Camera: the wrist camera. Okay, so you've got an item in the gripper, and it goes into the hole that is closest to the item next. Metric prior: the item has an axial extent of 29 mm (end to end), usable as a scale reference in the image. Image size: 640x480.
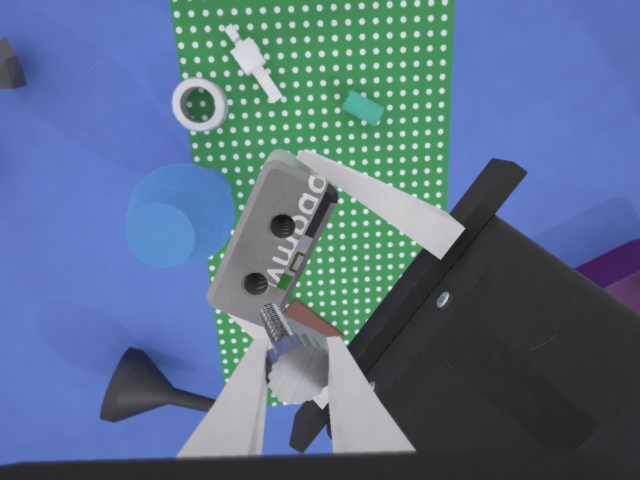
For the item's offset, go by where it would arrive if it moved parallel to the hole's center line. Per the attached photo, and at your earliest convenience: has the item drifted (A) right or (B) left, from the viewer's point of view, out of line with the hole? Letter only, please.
A

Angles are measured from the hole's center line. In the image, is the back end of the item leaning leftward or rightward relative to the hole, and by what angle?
Rightward, 16°

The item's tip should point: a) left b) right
b

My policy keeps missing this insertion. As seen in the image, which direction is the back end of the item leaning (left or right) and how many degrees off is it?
Right, 16 degrees

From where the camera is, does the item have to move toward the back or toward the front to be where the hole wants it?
front

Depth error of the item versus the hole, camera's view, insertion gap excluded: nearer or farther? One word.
farther
